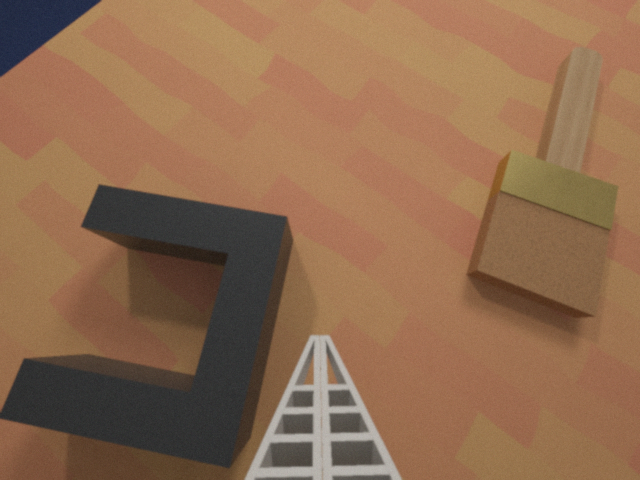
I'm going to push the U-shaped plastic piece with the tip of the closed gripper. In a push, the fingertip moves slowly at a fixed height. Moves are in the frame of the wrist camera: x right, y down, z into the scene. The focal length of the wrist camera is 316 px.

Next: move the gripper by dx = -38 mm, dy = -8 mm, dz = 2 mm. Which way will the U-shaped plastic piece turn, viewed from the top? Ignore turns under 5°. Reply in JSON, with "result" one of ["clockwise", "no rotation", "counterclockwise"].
{"result": "no rotation"}
